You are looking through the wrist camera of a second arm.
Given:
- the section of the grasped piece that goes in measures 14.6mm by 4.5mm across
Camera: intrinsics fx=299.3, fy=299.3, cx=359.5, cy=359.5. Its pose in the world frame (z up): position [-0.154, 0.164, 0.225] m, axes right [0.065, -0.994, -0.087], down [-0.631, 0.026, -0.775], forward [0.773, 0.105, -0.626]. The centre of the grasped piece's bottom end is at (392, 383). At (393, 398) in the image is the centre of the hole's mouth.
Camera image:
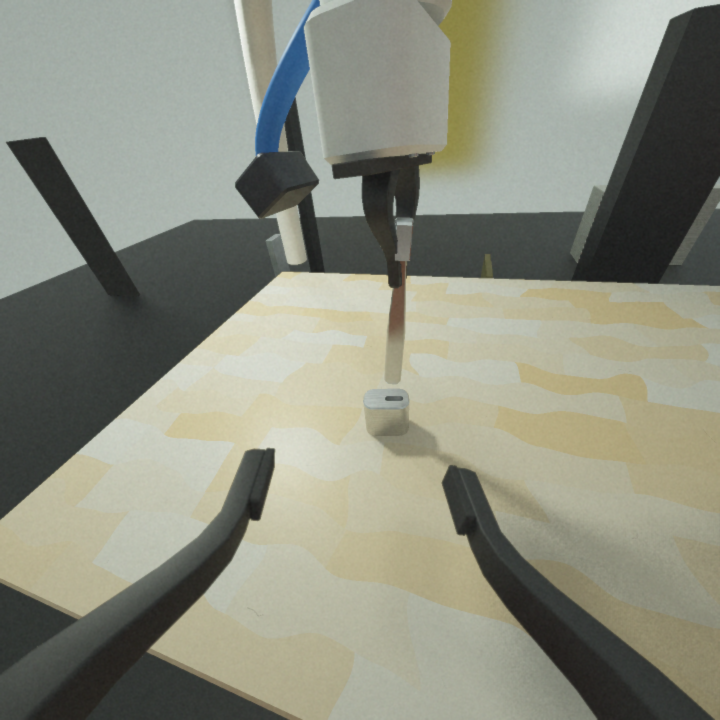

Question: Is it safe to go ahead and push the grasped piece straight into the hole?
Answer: No. Tilt the grasped piece's top 4° left and 4° to the near side, pivoting on its lower end. Move the grasped piece 1 mm right and 2 mm to the near side. Then push it straight in.

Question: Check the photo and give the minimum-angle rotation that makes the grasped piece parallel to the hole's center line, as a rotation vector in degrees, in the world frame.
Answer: [-4, -4, 0]

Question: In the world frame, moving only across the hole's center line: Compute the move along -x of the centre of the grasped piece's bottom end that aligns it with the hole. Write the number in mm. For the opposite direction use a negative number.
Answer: 2

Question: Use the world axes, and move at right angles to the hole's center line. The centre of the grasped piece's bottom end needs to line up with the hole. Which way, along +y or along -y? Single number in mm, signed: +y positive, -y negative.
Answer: -1

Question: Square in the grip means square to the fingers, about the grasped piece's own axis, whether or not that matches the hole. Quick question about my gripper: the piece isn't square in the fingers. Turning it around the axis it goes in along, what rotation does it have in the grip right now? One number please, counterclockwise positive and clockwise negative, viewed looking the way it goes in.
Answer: 19°

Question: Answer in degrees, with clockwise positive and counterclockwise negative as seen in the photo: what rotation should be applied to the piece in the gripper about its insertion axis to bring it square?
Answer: +19°

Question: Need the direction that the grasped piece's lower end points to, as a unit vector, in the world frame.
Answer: [-0.07, 0.08, -0.99]

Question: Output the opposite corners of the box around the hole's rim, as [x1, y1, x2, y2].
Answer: [384, 395, 403, 401]

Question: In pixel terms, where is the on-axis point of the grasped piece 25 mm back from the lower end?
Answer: (393, 360)

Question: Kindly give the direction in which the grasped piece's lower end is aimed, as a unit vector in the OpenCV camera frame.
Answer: [0.00, 0.82, 0.58]

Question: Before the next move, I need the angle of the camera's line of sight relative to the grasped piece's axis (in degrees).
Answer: 50

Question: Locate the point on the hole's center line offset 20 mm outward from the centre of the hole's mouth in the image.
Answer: (393, 382)

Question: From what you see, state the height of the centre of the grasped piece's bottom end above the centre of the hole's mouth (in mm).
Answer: 17

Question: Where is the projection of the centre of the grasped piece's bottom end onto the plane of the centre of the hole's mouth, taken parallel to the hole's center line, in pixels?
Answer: (392, 396)

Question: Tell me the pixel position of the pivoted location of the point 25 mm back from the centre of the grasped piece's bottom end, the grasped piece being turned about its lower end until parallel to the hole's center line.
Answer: (391, 361)
